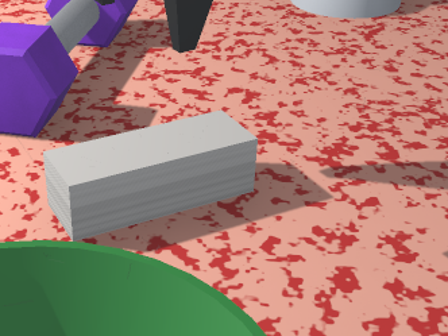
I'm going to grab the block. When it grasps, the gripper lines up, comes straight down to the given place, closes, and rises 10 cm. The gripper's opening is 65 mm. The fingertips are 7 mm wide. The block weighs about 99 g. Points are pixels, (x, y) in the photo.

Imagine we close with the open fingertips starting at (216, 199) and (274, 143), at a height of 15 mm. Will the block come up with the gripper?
No.
